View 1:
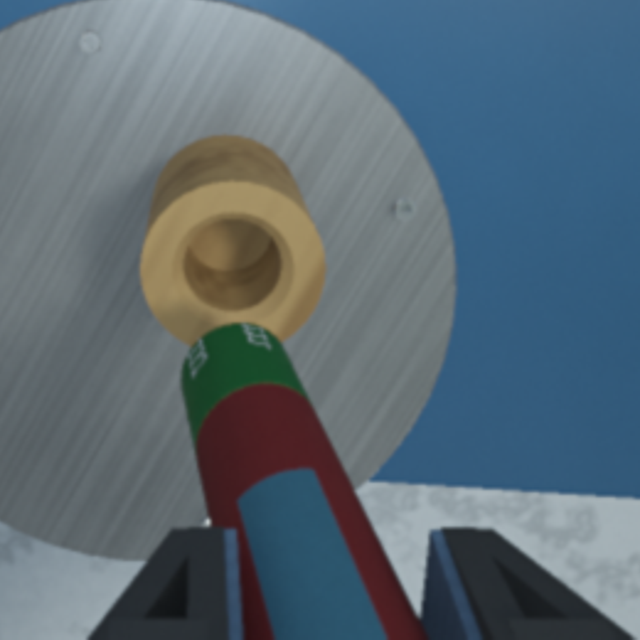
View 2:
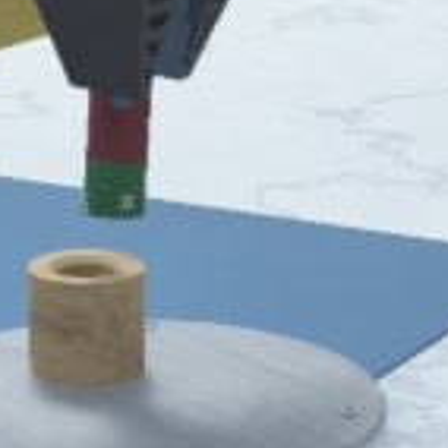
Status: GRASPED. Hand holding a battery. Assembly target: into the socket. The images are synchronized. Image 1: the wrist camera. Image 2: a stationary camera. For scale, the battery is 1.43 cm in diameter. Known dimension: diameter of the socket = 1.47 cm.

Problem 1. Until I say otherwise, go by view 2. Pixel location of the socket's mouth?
(86, 266)

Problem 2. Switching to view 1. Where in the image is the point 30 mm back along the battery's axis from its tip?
(309, 586)

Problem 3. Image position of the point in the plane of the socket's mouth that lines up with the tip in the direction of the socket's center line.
(229, 317)

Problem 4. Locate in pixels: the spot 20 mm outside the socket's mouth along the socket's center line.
(242, 350)

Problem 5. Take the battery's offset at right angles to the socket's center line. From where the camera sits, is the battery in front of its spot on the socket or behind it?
behind

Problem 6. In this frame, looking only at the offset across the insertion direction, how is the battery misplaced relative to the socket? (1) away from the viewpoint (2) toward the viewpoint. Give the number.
1

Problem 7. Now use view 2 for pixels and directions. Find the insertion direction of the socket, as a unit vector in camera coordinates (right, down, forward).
[0.04, 0.95, 0.32]

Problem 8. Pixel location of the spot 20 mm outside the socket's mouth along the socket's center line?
(85, 182)

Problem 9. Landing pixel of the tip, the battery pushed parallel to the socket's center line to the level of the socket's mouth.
(113, 270)

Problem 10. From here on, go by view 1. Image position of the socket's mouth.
(233, 270)

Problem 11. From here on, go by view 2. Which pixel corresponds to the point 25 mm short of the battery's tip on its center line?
(119, 106)

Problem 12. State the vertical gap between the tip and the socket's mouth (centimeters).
1.32 cm

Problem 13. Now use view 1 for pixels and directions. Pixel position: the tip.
(234, 372)

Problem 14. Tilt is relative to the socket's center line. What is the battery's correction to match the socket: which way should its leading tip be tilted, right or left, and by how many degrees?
Right, 9 degrees

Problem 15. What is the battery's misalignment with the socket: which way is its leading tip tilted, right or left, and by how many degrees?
Left, 9 degrees

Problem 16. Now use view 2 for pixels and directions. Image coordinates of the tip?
(113, 215)
